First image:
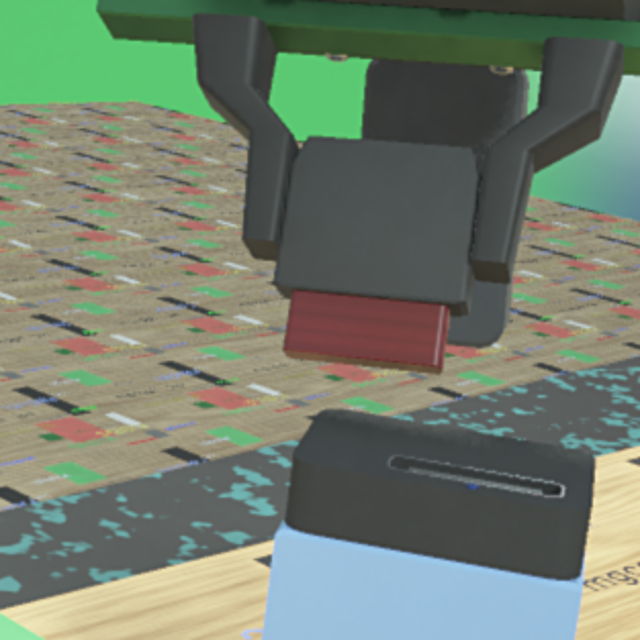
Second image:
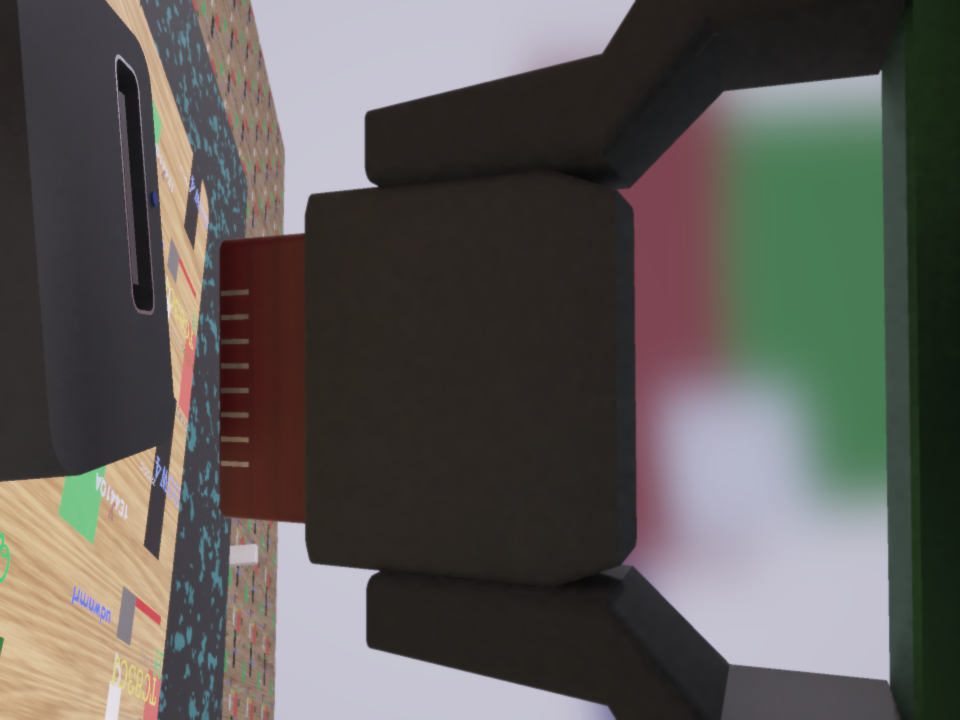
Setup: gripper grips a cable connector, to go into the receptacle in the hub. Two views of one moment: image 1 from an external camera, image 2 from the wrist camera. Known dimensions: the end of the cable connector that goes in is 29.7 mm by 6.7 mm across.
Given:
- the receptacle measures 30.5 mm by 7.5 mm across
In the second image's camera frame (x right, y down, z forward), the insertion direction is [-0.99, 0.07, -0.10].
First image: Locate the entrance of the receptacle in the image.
[475, 476]
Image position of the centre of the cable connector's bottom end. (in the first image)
[362, 362]
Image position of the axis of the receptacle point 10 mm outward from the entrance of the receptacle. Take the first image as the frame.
[483, 422]
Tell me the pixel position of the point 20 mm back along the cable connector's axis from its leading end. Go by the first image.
[376, 260]
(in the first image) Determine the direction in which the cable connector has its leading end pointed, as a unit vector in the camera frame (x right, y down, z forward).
[-0.15, 0.95, -0.27]
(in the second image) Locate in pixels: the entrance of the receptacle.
[135, 188]
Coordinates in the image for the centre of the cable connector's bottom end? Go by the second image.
[238, 377]
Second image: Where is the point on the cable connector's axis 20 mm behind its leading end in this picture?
[402, 377]
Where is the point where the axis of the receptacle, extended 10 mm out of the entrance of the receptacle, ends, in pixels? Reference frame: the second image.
[217, 184]
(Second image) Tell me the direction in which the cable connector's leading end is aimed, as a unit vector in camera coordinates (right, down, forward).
[-0.93, 0.01, 0.36]
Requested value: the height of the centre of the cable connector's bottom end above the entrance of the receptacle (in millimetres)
13.6
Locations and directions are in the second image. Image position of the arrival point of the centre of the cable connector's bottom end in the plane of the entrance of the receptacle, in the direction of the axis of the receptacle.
[108, 386]
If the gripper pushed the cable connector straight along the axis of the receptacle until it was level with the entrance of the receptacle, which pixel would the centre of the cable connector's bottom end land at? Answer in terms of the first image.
[352, 432]
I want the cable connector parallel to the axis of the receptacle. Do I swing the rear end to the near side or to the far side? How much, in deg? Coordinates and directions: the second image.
28 degrees to the far side
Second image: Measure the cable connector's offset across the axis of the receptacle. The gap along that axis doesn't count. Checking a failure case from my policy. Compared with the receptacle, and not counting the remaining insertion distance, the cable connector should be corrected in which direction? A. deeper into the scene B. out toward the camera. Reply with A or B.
A
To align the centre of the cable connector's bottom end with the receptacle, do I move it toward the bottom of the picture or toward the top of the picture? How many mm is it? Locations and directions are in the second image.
22.5 mm up
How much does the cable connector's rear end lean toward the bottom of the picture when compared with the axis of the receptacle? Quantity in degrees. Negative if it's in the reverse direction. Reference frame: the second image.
0
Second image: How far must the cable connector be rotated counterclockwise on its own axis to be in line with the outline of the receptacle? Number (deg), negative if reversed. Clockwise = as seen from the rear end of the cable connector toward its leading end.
2
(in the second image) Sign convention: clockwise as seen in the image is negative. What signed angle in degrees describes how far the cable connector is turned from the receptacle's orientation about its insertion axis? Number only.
-2
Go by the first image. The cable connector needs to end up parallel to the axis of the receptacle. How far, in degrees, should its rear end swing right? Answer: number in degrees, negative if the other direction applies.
1
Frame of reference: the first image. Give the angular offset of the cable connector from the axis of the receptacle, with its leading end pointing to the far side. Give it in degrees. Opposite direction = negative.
-28
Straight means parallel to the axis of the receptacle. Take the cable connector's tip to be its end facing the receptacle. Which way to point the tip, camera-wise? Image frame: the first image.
Away from the camera.
